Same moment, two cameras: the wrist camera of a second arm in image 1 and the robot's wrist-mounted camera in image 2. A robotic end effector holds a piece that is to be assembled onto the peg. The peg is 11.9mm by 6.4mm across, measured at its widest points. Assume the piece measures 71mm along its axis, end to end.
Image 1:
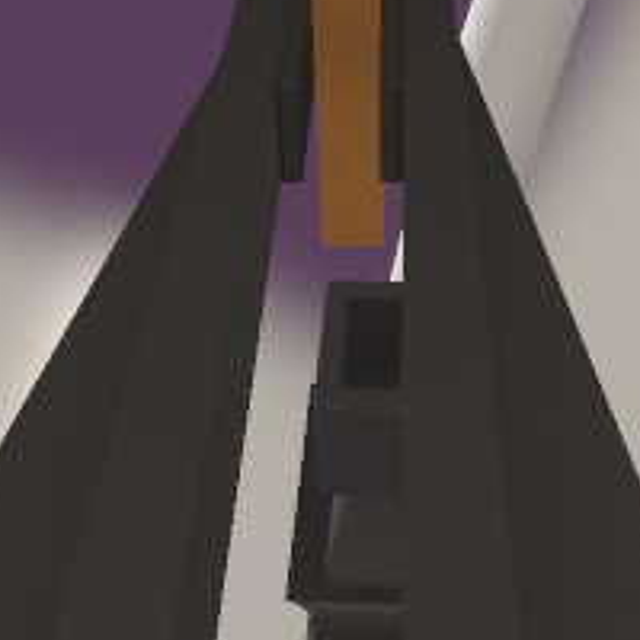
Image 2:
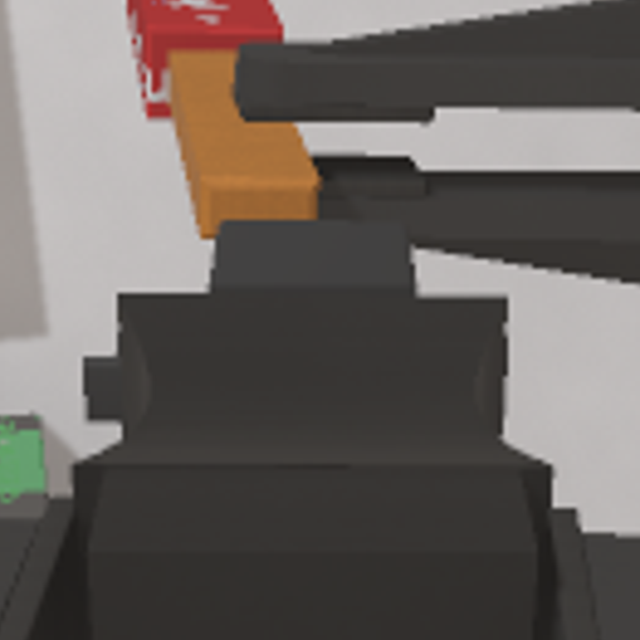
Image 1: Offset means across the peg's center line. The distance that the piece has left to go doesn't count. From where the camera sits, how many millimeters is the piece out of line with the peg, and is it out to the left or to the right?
1.7 mm, to the right

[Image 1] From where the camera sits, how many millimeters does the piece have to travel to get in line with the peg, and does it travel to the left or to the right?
1.7 mm, to the left

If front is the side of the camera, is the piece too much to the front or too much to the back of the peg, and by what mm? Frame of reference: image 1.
Too much to the front, 3.5 mm.

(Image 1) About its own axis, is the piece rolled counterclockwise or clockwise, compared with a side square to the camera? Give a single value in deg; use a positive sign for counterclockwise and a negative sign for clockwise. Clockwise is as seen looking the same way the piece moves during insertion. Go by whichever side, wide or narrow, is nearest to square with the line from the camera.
+5

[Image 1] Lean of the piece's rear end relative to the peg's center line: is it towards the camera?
no

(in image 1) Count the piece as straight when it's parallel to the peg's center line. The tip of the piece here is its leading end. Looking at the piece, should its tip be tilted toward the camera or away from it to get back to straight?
away

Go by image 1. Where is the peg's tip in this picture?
(355, 214)

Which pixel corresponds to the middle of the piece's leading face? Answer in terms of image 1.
(373, 341)

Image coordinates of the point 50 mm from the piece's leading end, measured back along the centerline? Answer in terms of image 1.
(379, 562)

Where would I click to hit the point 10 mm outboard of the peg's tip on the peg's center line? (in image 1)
(357, 282)

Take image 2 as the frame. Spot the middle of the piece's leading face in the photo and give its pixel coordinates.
(313, 282)

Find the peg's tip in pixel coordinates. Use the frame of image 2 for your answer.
(260, 211)

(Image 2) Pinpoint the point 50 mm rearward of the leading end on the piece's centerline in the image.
(313, 534)

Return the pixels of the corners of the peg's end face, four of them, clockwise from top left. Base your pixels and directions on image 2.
(209, 187), (311, 188), (309, 234), (209, 233)

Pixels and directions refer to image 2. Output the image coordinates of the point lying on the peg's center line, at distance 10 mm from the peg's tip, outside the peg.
(271, 243)

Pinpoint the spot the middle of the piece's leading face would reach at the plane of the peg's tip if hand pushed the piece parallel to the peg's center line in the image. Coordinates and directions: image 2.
(293, 228)

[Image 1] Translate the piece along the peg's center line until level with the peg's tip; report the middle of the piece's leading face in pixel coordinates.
(371, 235)
